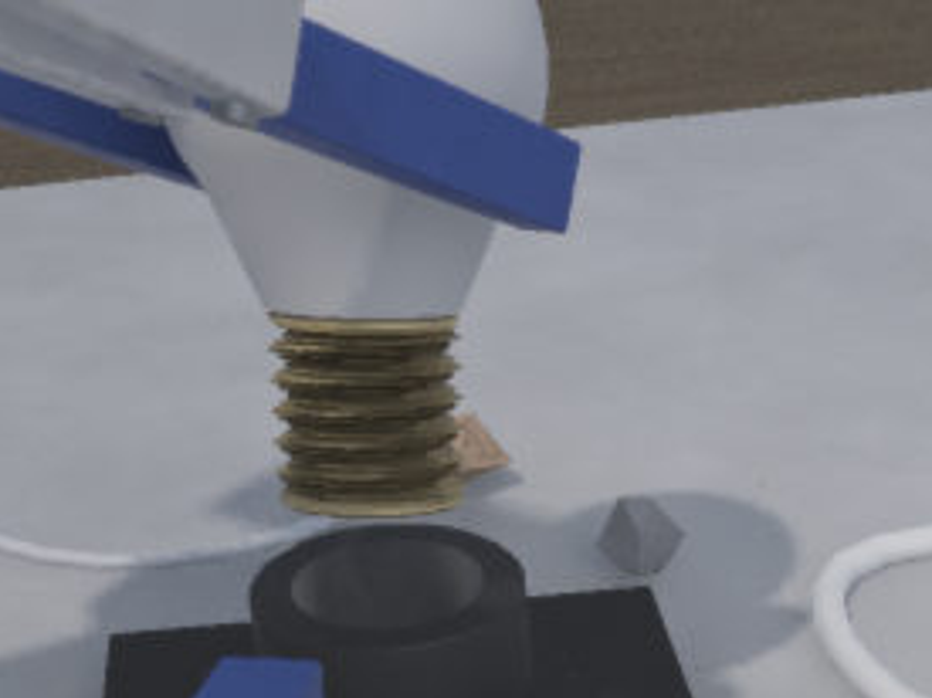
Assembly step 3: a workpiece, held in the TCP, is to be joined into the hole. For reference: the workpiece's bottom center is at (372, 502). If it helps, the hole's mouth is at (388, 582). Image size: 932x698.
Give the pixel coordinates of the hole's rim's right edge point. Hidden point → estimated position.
(483, 574)
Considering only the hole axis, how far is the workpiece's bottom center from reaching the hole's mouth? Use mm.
14 mm
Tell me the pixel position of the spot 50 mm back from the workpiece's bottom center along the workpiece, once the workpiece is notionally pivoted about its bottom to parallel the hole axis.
(329, 129)
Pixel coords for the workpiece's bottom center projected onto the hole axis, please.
(378, 494)
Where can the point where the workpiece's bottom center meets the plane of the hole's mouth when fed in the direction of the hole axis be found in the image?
(382, 590)
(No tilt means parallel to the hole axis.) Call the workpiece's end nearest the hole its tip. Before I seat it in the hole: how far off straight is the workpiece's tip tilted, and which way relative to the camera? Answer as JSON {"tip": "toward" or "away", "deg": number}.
{"tip": "toward", "deg": 14}
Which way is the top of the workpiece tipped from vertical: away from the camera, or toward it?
away
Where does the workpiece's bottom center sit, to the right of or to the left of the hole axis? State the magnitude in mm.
Left, 1 mm
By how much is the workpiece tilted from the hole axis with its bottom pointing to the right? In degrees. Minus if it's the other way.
-4
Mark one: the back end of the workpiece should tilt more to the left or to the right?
left
